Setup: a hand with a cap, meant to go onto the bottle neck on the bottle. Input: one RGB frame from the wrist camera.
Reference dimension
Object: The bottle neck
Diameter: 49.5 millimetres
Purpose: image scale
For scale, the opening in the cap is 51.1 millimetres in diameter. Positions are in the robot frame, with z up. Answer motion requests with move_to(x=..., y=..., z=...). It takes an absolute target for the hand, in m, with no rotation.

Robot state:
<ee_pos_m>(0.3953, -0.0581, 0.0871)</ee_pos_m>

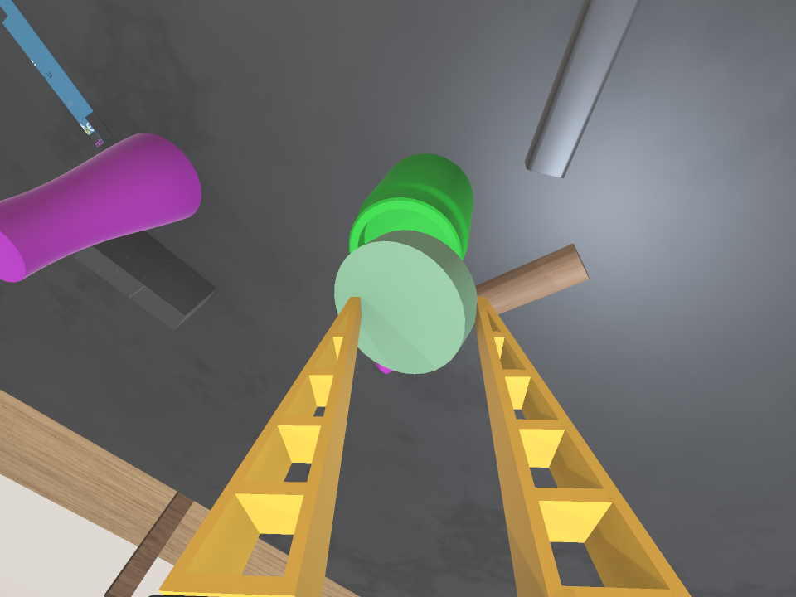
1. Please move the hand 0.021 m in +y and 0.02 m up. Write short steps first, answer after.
Now at (0.3953, -0.0581, 0.0871)
Move by (0.0000, 0.0210, 0.0200)
x: 0.3953 + 0.0000 = 0.3953
y: -0.0581 + 0.0210 = -0.0371
z: 0.0871 + 0.0200 = 0.1071
=> move_to(x=0.3953, y=-0.0371, z=0.1071)
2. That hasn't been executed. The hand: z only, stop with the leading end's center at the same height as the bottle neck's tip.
move_to(x=0.3953, y=-0.0581, z=0.0742)
